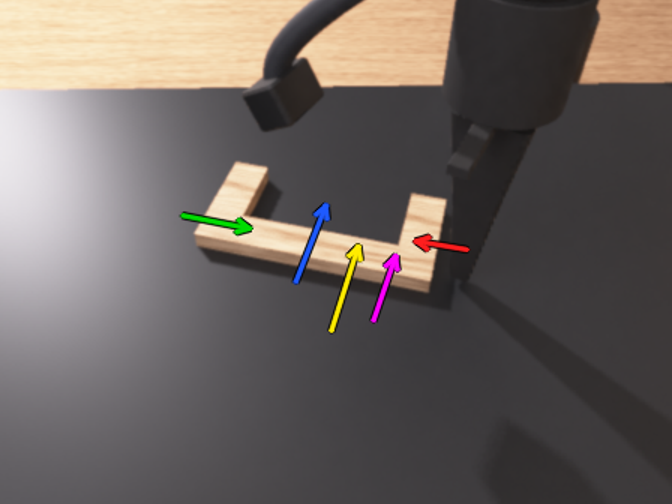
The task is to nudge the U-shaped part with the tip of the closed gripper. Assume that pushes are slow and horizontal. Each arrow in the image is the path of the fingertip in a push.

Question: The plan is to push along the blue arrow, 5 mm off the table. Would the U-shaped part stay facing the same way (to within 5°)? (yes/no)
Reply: no
